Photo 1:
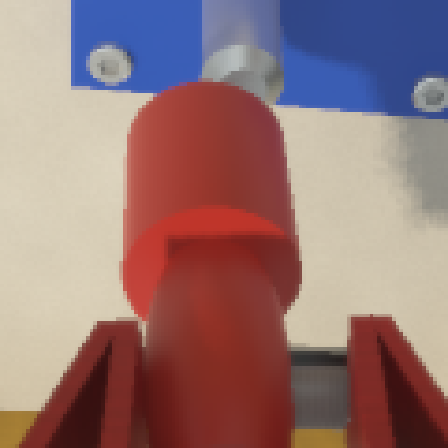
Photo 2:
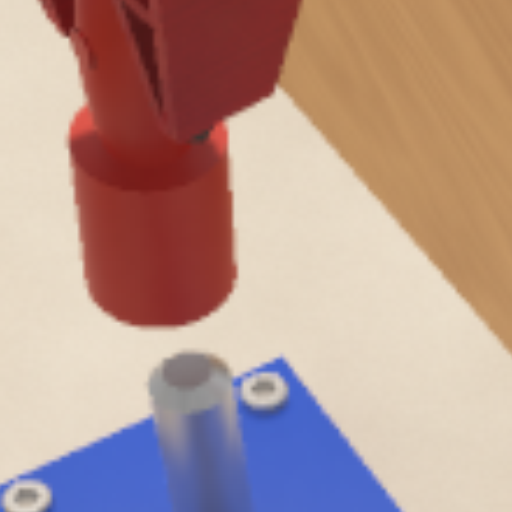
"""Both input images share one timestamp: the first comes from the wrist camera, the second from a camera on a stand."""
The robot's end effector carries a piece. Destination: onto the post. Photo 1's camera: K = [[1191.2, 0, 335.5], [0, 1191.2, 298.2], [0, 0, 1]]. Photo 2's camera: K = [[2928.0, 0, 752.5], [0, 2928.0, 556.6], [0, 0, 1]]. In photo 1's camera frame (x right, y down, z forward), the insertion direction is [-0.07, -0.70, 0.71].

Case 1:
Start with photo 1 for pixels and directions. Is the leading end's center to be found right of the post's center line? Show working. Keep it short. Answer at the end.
Leading end at x=206, y=147, post at x=242, y=90
Gap along the axis ≈ 12.0 mm
Pushed straight on, it lands at x=207, y=84
Its miss has a component of 35.5 px left
Scale that way ≈ 8.67 px/mm
Offset = 35.5 / 8.67 = 4.1 mm
So: no
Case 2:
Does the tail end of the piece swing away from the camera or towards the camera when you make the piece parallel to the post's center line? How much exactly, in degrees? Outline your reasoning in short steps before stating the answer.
Leading end at x=206, y=147
30 mm back along its center line: x=216, y=338
If it were straight, that would be at x=202, y=350
The difference has a component of 11.7 px towards the camera
At about 7.63 px/mm, that's 11.7 / 7.63 = 1.5 mm
Its tail end leans asin(1.5 / 30) = 3° that way, so its leading end points away from the camera
So: 3° away
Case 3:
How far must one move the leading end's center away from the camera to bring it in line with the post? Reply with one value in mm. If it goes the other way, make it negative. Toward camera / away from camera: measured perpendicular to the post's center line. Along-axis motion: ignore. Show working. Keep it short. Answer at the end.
Photo 1: leading end at x=206, y=147, post at x=242, y=90
Photo 2: leading end at x=161, y=275, post at x=187, y=370
Let g be the gap along the axis, d the offset away from photo 1's camera, and s the offset to the right in photo 1
s ≈ -4.1 mm
In photo 1 it looks 6.0 mm out along the axis: 0.57 g + 0.82 d + 0.02 s = 6.0
In photo 2 it looks 11.1 mm out along the axis: 0.68 g - 0.31 d - 0.67 s = 11.1
Solving: g = 11.9 mm, d = -0.9 mm
So: 0.9
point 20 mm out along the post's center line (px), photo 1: x=245, y=201
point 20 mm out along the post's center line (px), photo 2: x=165, y=250
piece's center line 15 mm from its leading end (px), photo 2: x=152, y=181
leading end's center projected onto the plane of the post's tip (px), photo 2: x=174, y=346
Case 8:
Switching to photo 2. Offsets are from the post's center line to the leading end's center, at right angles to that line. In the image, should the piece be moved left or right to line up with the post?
Right
